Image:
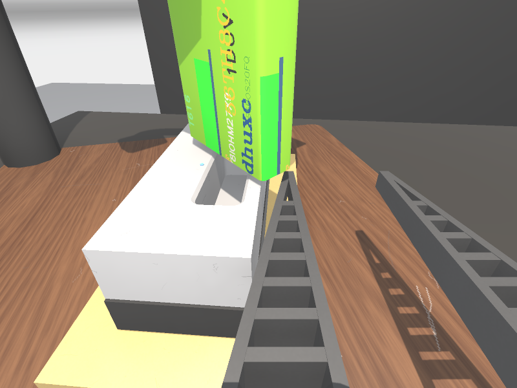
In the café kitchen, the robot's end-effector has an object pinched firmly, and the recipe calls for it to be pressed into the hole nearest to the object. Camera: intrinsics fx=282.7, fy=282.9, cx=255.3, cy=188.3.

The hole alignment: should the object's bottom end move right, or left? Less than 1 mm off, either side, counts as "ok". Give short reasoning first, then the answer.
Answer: Leading end at (235, 149), hole at (229, 165)
Gap along the axis ≈ 4.6 mm
Pushed straight in, it lands at (235, 158)
Its miss has a component of 6.7 px right
Scale that way ≈ 2.02 px/mm
Offset = 6.7 / 2.02 = 3.3 mm
So: left

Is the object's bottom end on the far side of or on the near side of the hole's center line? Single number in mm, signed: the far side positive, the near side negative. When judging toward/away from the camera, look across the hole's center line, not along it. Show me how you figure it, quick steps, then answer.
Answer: Leading end at (235, 149), hole at (229, 165)
Gap along the axis ≈ 4.6 mm
Pushed straight in, it lands at (235, 158)
Its miss has a component of 6.8 px to the far side
Scale that way ≈ 0.91 px/mm
Offset = 6.8 / 0.91 = 7.5 mm
So: 7.5

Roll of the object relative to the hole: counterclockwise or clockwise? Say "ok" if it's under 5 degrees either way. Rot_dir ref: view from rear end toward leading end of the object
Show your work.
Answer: Across its leading end, its midline runs from (220, 155) to (248, 144)
Matched to the hole, that would run from (217, 149) to (252, 150)
So it's rolled about 44° counterclockwise
So: counterclockwise

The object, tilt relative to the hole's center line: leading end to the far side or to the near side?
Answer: far side

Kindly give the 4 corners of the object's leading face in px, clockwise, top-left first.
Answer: (189, 135), (215, 126), (292, 168), (262, 182)

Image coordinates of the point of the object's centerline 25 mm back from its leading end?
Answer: (231, 99)

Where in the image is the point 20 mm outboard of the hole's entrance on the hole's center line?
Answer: (226, 125)

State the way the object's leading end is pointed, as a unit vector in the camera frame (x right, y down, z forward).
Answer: [0.03, 0.81, 0.58]

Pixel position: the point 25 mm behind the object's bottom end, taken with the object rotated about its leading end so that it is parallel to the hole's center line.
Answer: (231, 98)
